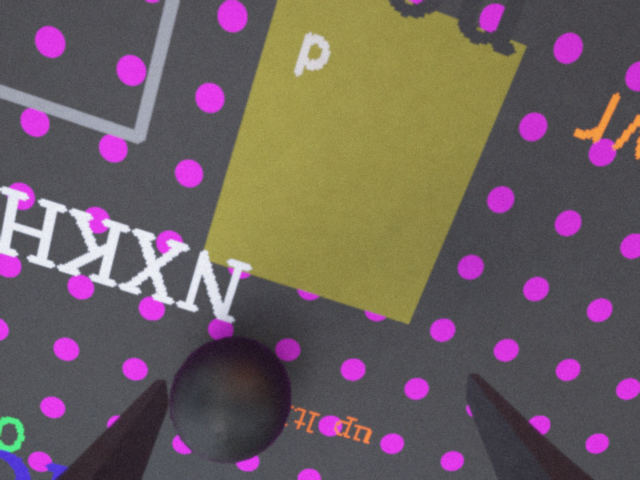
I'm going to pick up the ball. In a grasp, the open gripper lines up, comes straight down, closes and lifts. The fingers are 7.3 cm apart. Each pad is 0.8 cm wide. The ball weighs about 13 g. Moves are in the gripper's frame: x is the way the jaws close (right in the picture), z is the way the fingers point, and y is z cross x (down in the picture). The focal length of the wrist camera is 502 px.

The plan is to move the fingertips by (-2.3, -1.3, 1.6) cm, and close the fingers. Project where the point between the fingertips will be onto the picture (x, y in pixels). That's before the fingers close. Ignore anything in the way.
(229, 313)

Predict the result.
The fingers miss it, and close on air.

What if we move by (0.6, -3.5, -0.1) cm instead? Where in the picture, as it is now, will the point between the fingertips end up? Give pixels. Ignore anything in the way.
(343, 251)

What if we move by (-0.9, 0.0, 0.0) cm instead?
(280, 389)

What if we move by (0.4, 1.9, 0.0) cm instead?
(333, 453)
